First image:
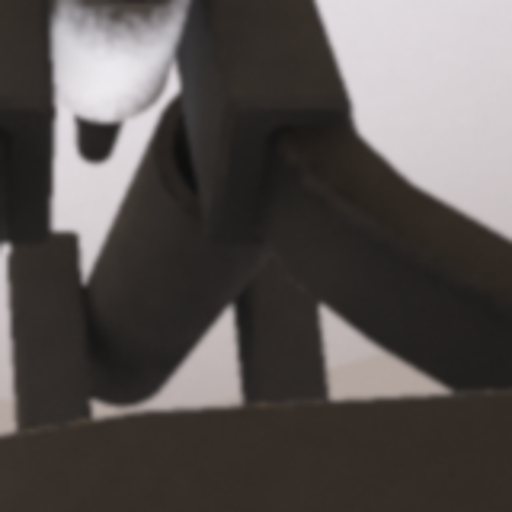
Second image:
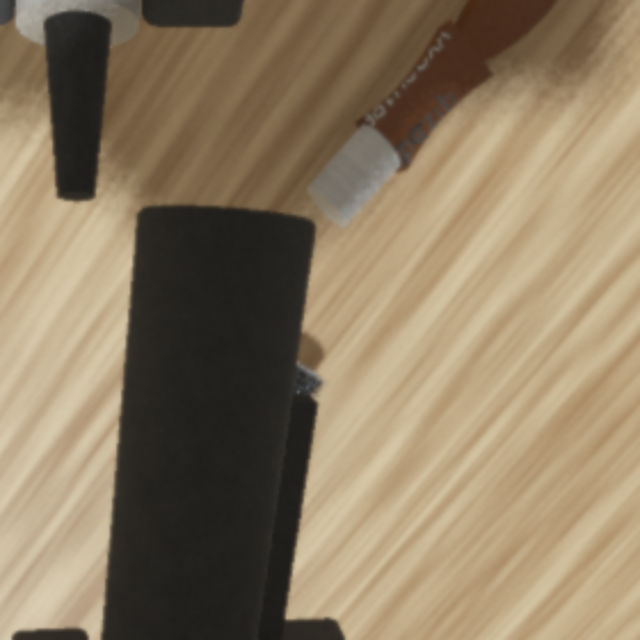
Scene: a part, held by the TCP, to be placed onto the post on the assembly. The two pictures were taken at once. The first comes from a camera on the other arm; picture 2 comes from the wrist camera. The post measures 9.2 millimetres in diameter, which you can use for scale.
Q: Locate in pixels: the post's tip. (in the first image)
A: (95, 147)
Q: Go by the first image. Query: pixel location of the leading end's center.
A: (239, 150)
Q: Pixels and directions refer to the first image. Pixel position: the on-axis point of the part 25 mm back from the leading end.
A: (174, 257)
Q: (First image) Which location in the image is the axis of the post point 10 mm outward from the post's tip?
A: (86, 211)
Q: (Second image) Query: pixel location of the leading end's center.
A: (226, 215)
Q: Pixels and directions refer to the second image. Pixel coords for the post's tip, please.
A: (75, 196)
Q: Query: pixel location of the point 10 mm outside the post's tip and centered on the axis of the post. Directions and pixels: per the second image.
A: (74, 348)
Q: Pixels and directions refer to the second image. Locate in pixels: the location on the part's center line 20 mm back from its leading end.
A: (193, 501)
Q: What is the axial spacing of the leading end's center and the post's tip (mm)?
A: 1.0
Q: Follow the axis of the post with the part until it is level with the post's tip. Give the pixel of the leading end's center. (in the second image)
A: (227, 199)
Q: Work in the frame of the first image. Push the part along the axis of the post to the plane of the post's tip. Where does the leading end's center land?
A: (241, 143)
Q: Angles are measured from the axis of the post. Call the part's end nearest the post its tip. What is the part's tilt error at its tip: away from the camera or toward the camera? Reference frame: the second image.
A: The tip is off by 7° toward the camera.
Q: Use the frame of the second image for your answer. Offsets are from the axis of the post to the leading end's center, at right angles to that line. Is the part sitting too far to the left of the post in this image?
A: No
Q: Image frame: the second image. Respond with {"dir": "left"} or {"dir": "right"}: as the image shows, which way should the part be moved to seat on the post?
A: {"dir": "left"}
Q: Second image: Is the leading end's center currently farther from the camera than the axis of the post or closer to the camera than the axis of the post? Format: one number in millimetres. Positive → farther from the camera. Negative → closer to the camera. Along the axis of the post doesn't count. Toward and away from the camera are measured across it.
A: 0.7
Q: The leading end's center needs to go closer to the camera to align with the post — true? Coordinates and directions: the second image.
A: Yes
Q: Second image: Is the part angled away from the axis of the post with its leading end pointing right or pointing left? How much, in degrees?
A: 4 degrees right
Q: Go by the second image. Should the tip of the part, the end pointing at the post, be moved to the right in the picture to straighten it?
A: No
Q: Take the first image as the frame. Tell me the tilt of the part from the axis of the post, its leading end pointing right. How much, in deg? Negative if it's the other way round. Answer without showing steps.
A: 6
